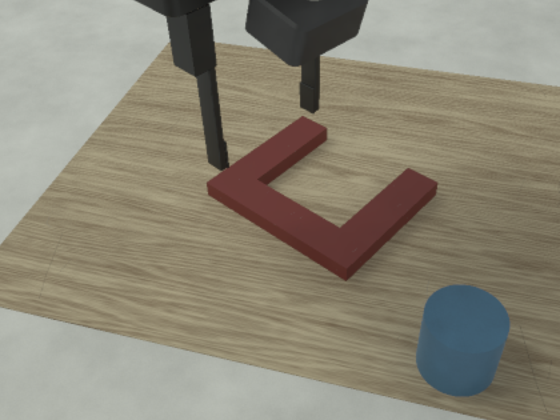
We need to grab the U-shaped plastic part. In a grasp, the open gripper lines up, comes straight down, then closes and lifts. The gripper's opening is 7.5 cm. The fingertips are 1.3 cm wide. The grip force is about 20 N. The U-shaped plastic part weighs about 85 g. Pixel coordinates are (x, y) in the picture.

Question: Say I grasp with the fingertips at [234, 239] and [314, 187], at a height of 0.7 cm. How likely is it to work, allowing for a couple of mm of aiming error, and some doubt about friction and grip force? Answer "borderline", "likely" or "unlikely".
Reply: likely
